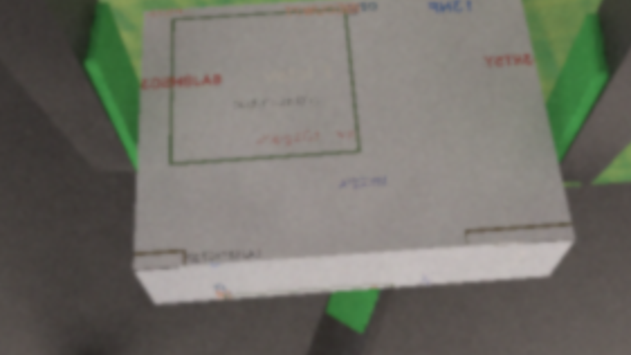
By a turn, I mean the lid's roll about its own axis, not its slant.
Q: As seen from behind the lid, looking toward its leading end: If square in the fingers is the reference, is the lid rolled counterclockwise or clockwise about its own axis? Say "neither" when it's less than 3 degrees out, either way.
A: counterclockwise
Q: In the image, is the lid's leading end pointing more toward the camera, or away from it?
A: away
